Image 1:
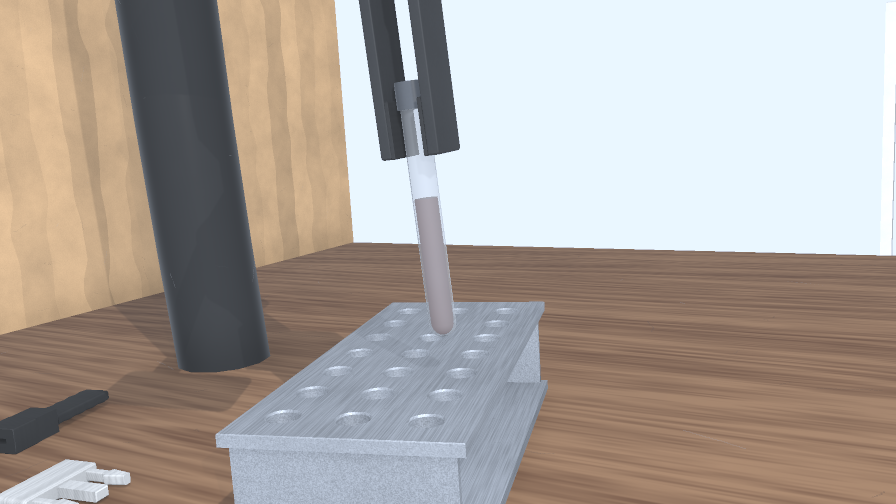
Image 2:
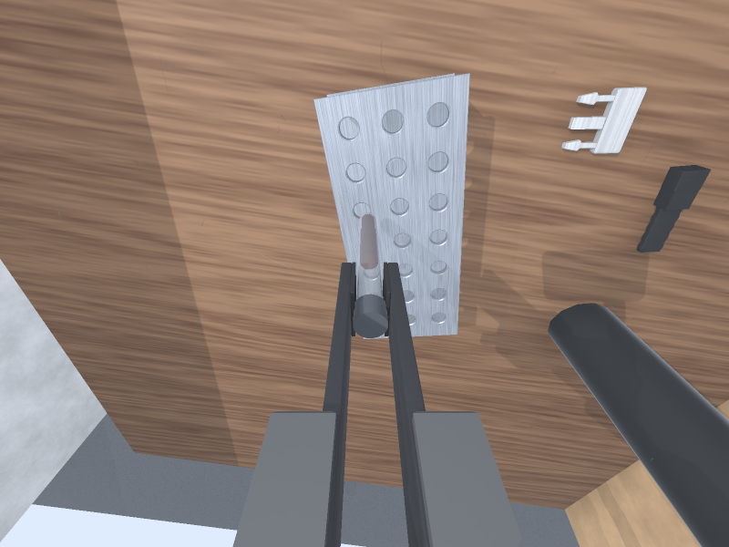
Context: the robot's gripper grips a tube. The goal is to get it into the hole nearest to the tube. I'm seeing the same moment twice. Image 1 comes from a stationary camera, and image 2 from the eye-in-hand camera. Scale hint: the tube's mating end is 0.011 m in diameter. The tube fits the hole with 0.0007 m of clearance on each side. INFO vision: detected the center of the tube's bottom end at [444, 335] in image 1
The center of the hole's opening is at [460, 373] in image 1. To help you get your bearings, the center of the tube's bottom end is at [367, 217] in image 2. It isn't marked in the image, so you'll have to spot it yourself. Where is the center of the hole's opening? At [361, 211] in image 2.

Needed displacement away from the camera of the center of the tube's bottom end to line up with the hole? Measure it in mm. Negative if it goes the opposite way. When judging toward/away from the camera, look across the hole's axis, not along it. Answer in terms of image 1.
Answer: 0
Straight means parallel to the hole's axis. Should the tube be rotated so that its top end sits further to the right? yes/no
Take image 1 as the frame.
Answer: yes
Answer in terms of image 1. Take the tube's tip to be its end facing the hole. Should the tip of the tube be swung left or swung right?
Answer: It should be swung left.
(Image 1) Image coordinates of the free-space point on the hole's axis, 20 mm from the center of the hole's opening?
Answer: [458, 325]
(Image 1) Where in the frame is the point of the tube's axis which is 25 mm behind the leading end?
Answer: [436, 276]
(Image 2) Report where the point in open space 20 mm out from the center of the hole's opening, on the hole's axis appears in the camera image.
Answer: [359, 223]
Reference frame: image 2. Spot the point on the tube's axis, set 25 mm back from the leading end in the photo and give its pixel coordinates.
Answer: [368, 234]
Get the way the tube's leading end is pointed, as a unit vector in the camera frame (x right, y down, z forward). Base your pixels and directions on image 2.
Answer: [0.00, -0.55, 0.83]
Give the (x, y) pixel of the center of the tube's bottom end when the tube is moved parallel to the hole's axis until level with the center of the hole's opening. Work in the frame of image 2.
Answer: [369, 208]
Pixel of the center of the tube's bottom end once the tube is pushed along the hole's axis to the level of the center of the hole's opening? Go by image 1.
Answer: [446, 374]
